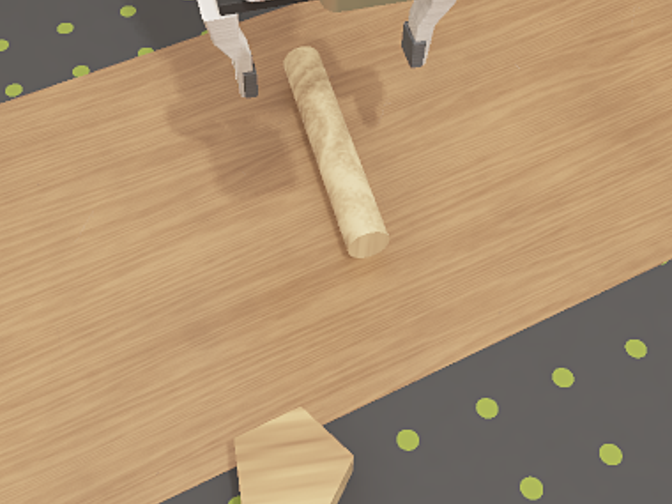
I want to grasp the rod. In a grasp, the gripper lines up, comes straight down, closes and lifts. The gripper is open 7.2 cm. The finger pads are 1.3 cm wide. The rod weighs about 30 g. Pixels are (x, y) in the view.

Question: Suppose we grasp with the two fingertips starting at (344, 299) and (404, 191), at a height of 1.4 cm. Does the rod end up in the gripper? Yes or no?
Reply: No
